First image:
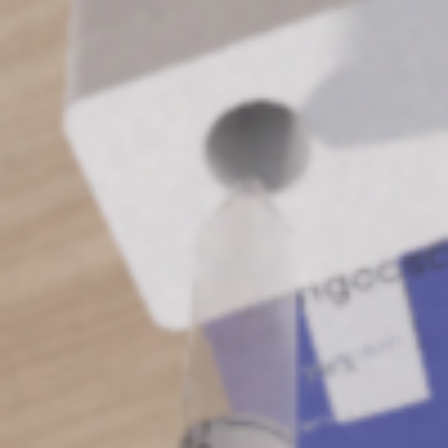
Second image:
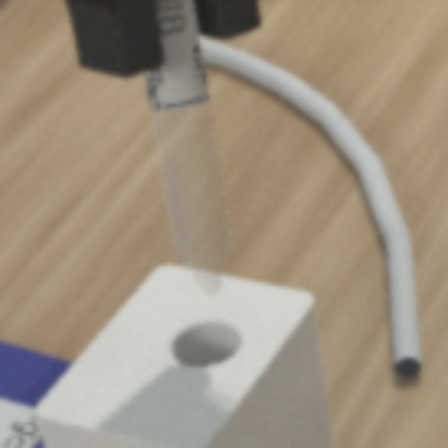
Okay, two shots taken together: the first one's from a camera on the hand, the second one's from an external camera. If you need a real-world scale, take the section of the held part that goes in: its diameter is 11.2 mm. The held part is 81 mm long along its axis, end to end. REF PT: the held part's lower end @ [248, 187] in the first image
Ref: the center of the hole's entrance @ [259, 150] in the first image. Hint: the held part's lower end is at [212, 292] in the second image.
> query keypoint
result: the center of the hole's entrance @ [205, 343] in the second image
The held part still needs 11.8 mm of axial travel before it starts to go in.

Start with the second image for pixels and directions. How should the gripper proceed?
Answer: Tilt the held part's tail end 12° to the near side, pivoting on its leading end. Move the held part 2.9 mm left. Then push it straight in.
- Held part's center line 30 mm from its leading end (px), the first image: [240, 374]
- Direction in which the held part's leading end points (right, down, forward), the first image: [0.04, -0.55, 0.84]
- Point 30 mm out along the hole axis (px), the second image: [184, 220]
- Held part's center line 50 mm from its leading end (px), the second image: [170, 50]
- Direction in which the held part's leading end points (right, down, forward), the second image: [0.11, 0.91, 0.40]
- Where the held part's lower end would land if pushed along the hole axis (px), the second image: [220, 339]
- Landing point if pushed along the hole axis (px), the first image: [239, 140]
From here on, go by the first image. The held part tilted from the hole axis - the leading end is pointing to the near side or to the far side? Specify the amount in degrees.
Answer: Near side, 8°
